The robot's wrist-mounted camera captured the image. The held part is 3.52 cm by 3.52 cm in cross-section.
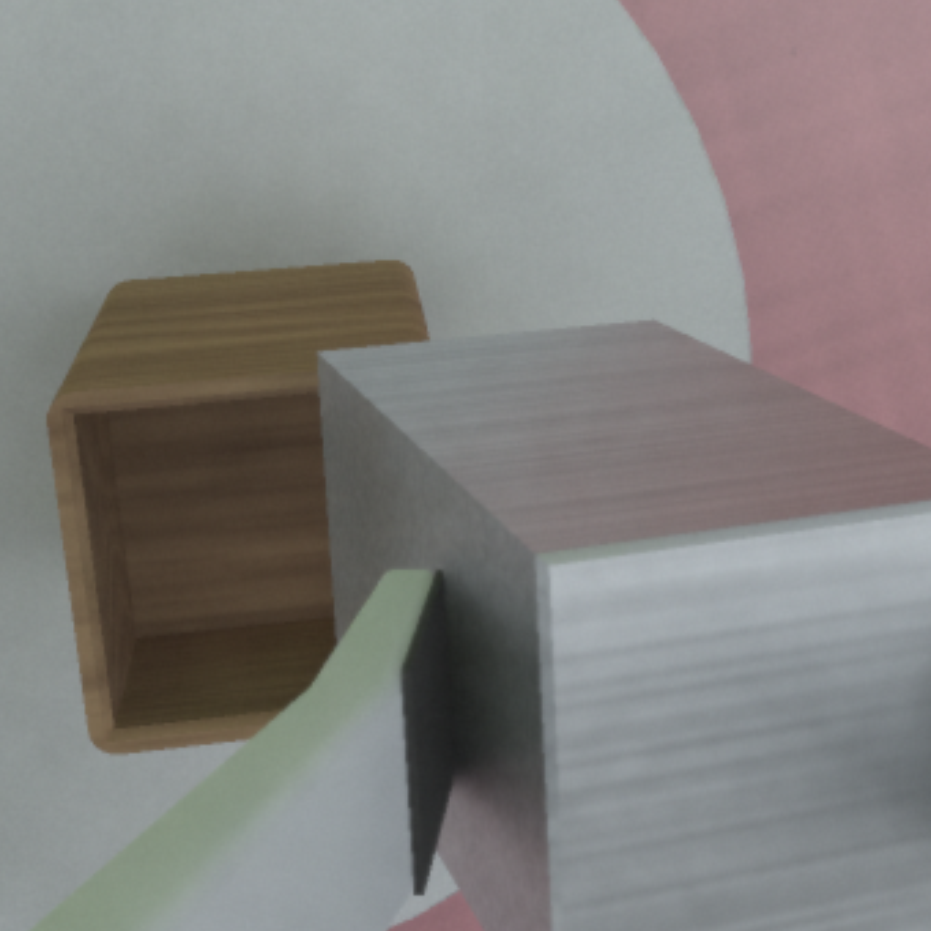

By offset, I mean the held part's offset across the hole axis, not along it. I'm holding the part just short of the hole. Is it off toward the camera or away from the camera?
It's off toward the camera.
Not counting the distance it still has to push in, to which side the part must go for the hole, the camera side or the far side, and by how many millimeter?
To the far side, 7.9 mm.
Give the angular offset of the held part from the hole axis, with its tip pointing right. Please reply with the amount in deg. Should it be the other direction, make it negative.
-11
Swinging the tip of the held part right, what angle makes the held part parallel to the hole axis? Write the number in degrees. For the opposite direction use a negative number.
11
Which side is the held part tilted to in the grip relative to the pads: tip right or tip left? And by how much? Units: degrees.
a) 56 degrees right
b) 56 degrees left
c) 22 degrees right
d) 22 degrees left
d
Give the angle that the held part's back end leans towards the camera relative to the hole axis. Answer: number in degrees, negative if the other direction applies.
2
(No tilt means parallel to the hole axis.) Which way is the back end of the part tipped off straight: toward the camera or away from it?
The back end is tipped toward the camera.
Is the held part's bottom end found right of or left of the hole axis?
right
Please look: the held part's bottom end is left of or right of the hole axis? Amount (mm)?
24.8 mm right
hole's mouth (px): (263, 560)
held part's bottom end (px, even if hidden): (496, 501)
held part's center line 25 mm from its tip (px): (570, 567)
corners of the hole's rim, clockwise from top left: (72, 416), (416, 386), (442, 695), (113, 732)
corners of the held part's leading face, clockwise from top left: (322, 356), (645, 325), (655, 633), (344, 681)
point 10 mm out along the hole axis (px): (261, 592)
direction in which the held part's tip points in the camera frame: [-0.36, -0.19, 0.91]
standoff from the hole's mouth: 11.8 mm
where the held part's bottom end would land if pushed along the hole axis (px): (487, 469)
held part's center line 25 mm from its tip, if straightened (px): (520, 583)
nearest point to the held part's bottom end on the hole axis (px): (260, 598)
